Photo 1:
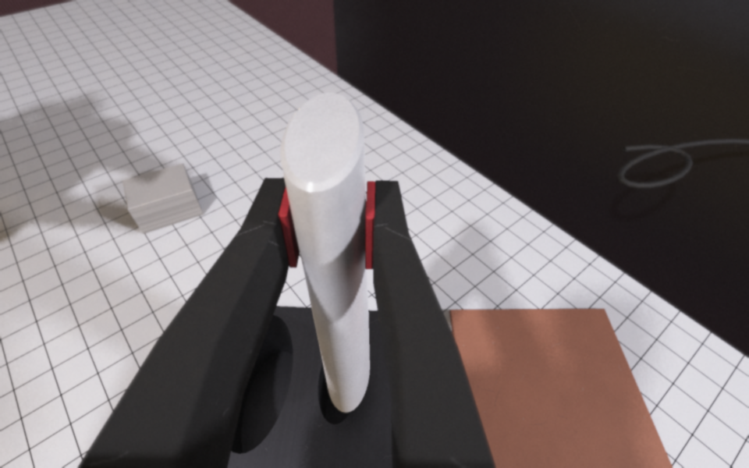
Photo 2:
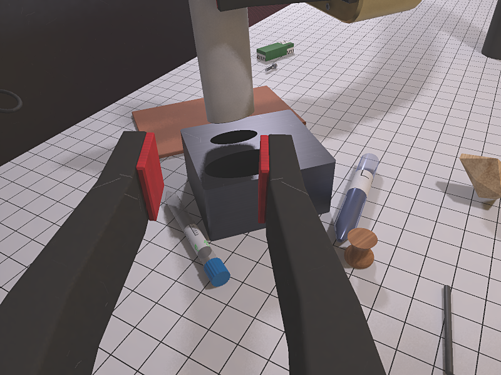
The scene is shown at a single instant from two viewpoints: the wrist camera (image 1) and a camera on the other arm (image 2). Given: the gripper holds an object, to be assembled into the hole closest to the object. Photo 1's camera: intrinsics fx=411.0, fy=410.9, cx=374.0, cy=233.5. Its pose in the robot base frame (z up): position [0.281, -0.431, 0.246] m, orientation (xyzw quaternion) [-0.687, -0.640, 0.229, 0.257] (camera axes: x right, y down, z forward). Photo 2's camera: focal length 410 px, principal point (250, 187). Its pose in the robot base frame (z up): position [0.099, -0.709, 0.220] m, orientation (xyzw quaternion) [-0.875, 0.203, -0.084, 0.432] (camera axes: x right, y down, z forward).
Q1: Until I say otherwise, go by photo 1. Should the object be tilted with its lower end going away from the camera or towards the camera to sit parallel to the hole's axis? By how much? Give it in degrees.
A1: 3.0 degrees away
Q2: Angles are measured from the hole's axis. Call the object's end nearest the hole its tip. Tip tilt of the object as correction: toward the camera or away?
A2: As correction, the tip should be tilted 3.0° away from the camera.
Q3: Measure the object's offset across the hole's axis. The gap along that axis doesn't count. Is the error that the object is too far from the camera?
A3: No
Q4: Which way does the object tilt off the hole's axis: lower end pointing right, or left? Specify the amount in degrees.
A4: 0.5 degrees right
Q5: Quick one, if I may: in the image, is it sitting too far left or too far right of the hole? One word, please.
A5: right
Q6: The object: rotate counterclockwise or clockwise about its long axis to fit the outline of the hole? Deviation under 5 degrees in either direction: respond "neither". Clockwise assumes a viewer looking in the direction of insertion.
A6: neither
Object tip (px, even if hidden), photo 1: (348, 368)
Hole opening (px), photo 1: (338, 380)
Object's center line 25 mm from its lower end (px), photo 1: (345, 341)
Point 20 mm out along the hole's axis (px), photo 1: (336, 364)
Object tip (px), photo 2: (231, 116)
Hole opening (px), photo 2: (234, 136)
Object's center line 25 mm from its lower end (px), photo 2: (228, 87)
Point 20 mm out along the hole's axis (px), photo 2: (232, 114)
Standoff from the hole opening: 0.0160 m
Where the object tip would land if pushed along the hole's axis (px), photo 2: (232, 133)
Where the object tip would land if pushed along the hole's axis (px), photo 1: (349, 381)
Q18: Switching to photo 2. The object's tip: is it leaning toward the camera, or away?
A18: away
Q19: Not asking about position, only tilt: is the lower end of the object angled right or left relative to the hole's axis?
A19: Right
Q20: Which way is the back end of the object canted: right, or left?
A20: It's canted left.
